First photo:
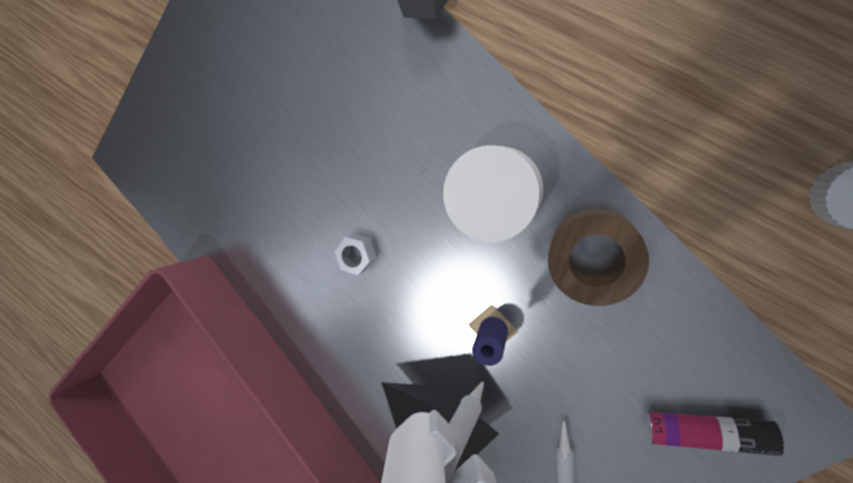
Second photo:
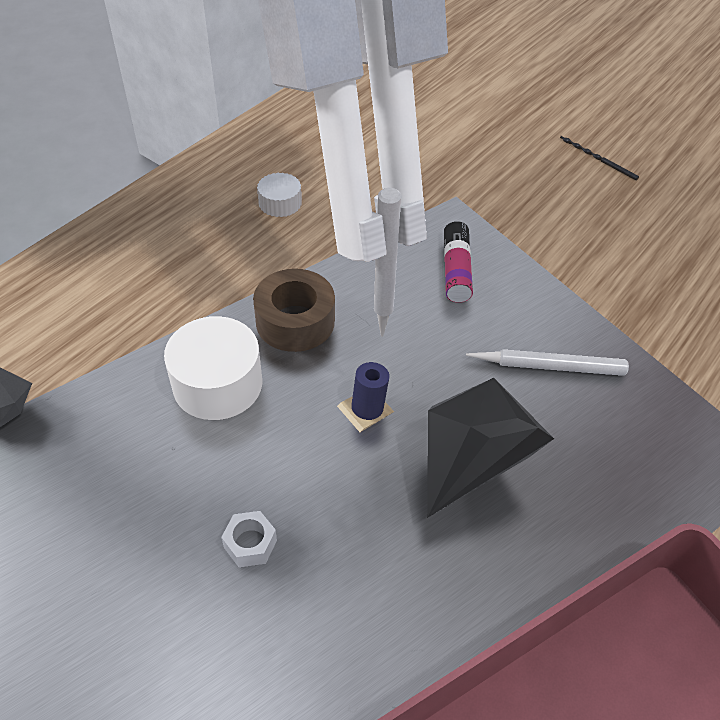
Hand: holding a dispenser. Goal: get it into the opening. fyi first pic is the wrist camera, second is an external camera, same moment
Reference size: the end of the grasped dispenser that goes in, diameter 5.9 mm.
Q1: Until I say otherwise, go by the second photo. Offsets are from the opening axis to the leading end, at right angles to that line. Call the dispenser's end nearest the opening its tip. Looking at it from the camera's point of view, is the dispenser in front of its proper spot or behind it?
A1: behind
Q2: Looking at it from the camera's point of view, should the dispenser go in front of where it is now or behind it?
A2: front
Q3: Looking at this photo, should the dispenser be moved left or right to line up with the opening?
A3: It should be moved left.
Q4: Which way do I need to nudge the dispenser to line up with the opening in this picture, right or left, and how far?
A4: Left, 1.4 mm
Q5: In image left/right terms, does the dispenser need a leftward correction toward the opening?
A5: Yes
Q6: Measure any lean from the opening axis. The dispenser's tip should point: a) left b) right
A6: a
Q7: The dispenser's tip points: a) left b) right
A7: b
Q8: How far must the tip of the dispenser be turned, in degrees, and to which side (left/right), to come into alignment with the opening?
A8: 4 degrees, left
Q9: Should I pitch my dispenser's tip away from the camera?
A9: No.
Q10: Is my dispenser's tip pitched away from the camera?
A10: Yes.
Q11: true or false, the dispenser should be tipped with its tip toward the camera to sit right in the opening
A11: true
